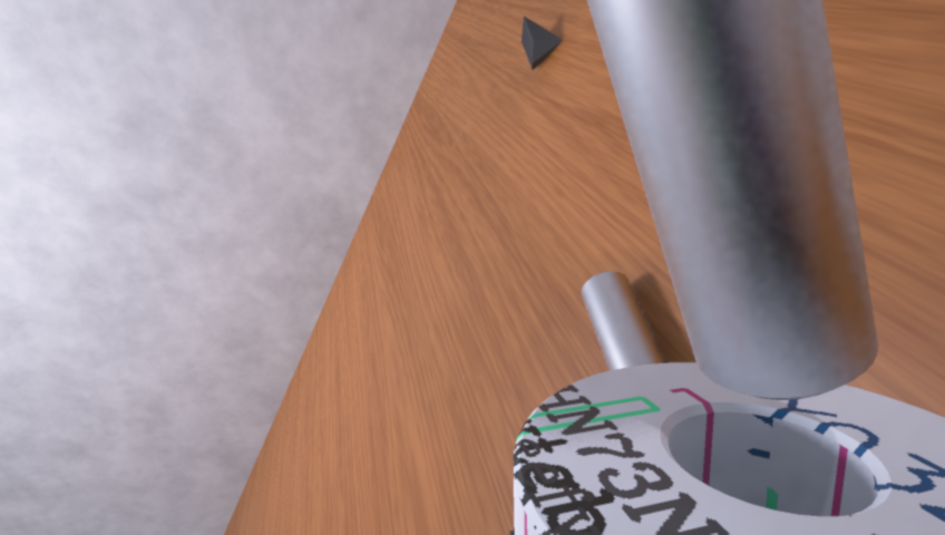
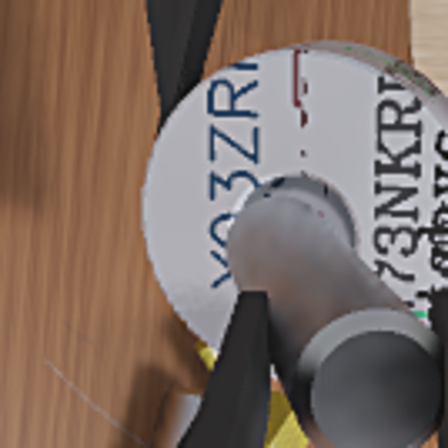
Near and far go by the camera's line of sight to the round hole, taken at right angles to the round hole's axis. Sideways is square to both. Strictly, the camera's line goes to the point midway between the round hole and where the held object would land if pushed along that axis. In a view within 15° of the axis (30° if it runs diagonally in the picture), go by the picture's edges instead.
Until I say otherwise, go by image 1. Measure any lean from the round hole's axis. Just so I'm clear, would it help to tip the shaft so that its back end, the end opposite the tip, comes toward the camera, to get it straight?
No

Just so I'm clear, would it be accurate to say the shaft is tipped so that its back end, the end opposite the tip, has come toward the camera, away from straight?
Yes

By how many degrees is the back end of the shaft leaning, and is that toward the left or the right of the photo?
13°, toward the left.

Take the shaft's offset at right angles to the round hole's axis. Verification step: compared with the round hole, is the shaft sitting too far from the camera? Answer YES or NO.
NO

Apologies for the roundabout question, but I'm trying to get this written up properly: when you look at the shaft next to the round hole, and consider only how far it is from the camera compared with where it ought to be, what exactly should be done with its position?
Move it farther from the camera

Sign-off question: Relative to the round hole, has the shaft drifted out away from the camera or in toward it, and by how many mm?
In toward the camera, 1 mm

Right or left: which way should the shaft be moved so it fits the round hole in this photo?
left

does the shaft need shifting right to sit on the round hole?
no

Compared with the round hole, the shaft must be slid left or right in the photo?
Left
